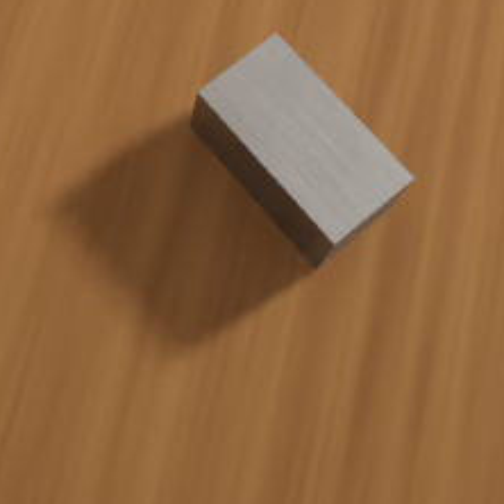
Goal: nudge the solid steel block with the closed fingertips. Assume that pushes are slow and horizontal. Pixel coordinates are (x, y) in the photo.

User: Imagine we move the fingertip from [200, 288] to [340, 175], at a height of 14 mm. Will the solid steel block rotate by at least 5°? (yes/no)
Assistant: yes
